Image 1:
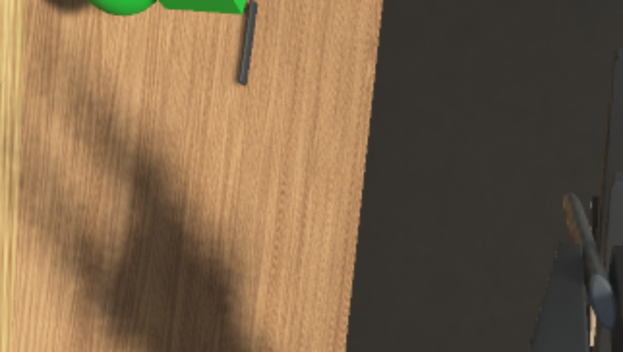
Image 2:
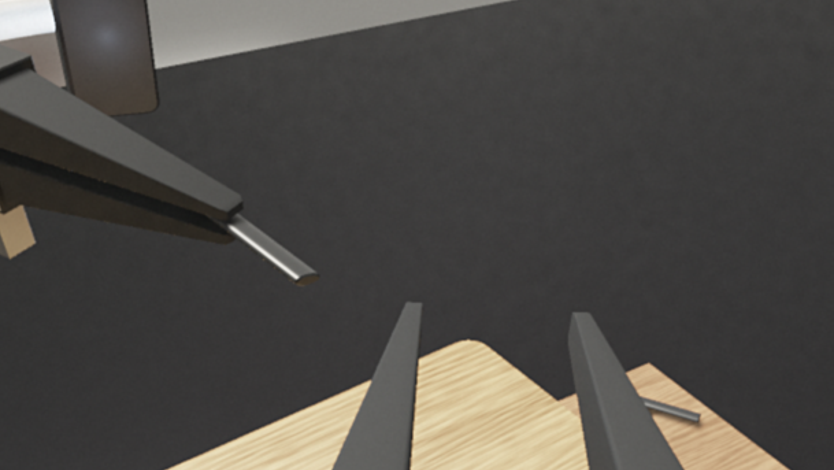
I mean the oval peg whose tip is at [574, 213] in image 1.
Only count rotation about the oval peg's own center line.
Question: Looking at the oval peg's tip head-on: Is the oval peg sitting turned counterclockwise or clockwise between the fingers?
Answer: Clockwise

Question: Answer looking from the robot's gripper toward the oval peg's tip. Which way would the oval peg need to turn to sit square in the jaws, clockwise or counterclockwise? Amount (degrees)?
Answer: Clockwise, 20 degrees

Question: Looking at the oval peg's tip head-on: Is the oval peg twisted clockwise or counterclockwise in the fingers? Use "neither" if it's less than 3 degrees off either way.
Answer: Clockwise

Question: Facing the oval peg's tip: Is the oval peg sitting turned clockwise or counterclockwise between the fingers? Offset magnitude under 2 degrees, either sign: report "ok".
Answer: Clockwise
